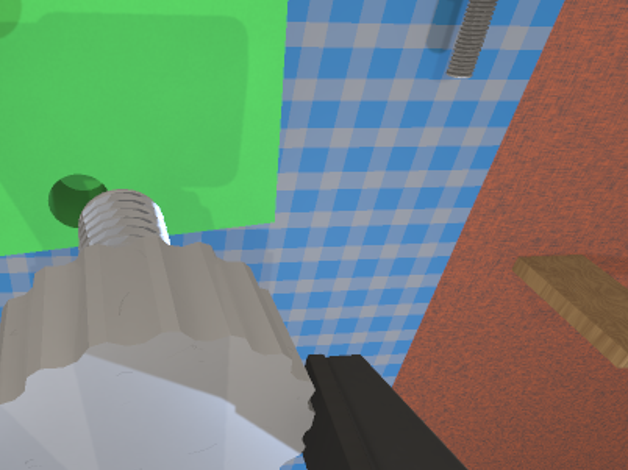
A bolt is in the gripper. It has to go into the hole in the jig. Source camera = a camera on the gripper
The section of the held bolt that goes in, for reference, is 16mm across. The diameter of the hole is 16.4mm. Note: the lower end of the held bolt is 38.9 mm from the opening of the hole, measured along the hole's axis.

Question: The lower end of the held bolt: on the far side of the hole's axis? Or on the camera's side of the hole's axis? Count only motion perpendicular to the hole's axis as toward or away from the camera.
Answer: camera's side

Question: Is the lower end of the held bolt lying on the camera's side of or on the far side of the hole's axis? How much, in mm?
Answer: camera's side, 17.9 mm
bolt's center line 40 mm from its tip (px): (148, 407)
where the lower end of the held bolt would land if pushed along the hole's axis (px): (115, 139)

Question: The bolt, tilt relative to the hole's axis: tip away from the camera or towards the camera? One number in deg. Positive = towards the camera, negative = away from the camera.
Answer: 1.7

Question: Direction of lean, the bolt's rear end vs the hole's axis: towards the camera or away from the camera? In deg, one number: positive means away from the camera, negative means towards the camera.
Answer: 1.7
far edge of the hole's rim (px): (80, 228)
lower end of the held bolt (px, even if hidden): (120, 224)
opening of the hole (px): (79, 202)

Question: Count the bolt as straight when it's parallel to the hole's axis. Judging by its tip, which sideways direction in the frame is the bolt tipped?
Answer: Left

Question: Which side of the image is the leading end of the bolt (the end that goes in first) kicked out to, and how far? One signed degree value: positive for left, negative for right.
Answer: 3.1°
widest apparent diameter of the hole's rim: 63 px
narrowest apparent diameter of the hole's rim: 54 px
